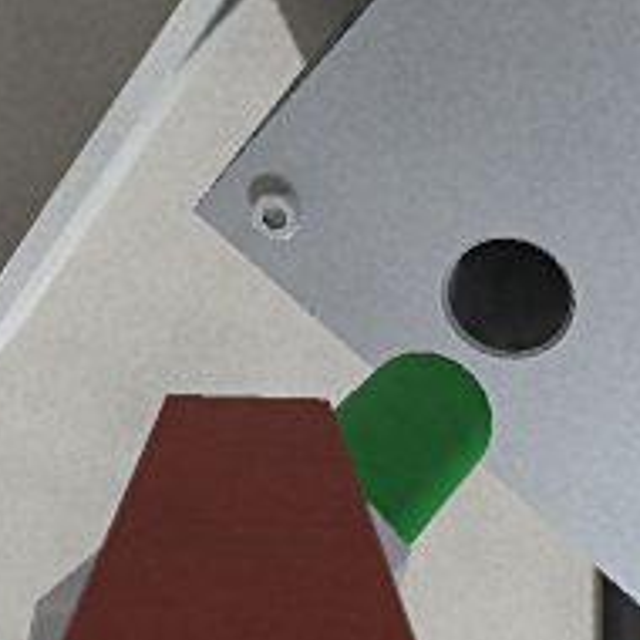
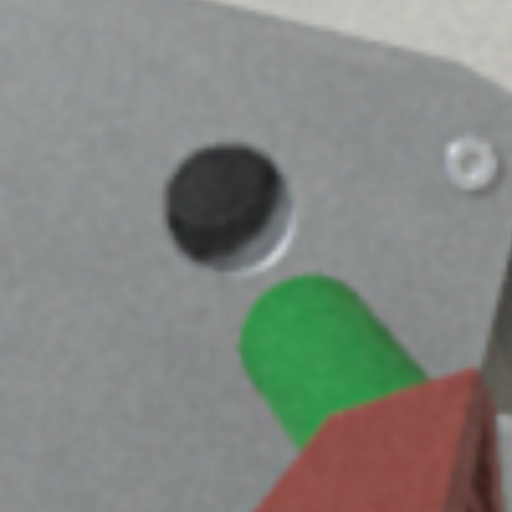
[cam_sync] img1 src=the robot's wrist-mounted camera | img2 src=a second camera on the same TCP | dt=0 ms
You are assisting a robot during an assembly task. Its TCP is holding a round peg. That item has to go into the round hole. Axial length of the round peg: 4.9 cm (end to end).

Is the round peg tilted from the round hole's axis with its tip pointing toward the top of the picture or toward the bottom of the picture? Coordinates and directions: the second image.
Up

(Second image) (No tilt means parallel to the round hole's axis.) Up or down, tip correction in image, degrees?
Down 8°

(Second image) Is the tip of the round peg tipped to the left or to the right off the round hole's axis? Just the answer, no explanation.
Left

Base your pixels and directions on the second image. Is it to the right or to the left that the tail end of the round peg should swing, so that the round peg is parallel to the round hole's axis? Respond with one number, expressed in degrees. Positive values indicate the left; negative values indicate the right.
8

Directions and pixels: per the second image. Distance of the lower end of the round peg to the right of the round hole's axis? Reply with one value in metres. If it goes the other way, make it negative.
0.0022

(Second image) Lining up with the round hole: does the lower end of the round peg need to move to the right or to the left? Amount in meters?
Left, 0.0022 m

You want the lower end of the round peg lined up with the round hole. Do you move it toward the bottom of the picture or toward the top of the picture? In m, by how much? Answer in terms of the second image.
Up, 0.0039 m

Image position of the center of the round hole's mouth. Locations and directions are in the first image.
[507, 298]

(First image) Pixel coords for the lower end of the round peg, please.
[425, 418]

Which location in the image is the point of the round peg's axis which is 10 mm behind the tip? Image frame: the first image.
[381, 465]

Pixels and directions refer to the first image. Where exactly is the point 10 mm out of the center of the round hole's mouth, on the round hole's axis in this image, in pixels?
[481, 355]

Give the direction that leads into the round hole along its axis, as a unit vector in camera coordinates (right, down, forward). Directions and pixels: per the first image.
[0.30, -0.58, 0.76]

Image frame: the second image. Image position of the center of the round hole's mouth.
[229, 210]

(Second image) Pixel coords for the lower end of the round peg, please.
[306, 340]

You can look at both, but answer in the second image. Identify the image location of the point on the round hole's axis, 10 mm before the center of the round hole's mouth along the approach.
[243, 235]

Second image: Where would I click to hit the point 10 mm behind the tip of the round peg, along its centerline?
[349, 396]

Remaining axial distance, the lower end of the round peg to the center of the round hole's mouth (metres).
0.0279 m

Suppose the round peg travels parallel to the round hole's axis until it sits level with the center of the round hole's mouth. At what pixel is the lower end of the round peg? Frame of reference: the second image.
[258, 256]

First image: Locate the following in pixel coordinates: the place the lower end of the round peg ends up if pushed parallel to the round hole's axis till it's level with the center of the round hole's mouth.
[505, 249]

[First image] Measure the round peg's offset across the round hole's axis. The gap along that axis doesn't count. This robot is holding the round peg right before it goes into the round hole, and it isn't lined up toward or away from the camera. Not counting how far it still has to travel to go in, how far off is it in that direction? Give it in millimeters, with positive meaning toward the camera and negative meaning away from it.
+4.1 mm

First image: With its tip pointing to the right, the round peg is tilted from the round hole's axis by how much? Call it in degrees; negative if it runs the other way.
8

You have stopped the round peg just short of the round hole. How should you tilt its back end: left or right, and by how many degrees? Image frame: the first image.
Right, 8°
